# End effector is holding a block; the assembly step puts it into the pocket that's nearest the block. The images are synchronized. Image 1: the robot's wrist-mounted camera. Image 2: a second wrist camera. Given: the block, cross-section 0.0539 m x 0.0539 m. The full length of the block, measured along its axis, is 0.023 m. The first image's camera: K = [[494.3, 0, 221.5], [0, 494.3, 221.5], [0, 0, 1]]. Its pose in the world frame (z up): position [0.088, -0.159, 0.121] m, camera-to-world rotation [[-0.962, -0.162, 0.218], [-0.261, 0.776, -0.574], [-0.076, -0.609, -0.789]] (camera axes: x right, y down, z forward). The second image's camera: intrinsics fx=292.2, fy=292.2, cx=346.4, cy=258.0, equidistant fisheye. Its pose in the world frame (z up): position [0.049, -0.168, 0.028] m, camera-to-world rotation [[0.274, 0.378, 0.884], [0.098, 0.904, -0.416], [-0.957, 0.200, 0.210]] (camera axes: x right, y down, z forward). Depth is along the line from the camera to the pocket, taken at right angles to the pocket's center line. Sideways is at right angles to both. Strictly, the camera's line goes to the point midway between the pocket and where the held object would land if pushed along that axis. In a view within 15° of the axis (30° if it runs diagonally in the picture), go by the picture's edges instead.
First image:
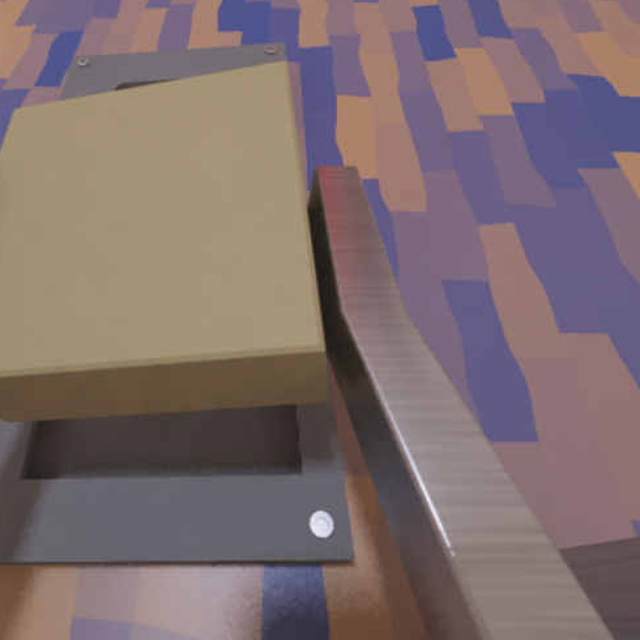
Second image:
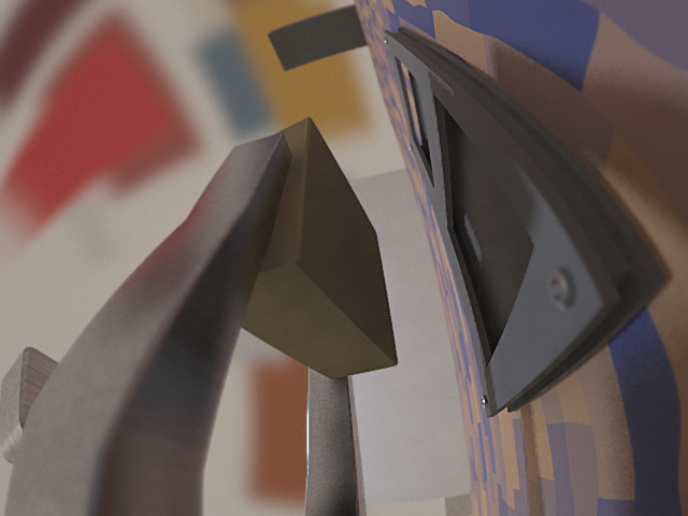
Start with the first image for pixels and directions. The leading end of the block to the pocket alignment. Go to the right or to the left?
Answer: left
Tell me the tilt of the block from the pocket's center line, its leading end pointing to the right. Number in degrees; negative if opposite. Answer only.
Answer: 8
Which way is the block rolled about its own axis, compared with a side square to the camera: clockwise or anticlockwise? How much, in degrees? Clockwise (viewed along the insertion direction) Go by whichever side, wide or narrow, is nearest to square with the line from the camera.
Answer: clockwise, 29 degrees
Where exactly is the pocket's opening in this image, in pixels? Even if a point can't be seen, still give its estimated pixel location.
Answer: (168, 342)
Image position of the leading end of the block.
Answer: (170, 268)
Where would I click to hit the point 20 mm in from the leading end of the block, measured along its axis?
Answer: (134, 207)
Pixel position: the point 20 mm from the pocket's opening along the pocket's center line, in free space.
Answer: (152, 302)
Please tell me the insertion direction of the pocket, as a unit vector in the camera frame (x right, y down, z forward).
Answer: [0.08, 0.61, 0.79]
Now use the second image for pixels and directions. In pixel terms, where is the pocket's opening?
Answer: (469, 233)
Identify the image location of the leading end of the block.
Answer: (355, 240)
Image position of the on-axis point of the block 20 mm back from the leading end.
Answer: (292, 262)
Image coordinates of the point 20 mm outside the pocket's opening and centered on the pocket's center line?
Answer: (399, 248)
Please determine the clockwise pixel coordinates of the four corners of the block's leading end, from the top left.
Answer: (311, 118), (376, 232), (398, 362), (300, 259)
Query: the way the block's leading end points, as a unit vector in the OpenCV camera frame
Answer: [0.91, -0.31, -0.28]
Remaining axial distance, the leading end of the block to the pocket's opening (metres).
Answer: 0.0310 m
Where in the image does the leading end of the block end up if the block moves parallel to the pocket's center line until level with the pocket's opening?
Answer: (468, 216)
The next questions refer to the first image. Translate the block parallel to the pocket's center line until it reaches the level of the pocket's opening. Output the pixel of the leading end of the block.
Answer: (190, 336)
